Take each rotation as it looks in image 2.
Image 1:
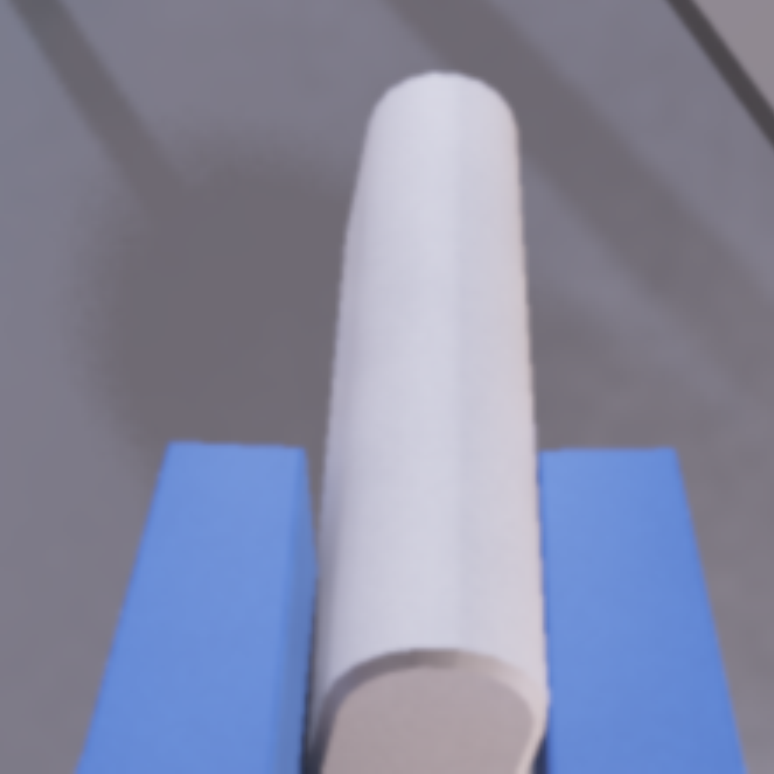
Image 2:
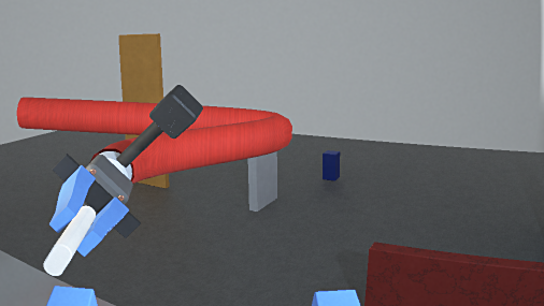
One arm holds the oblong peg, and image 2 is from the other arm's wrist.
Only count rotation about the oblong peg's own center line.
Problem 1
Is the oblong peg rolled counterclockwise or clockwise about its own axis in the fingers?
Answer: Counterclockwise
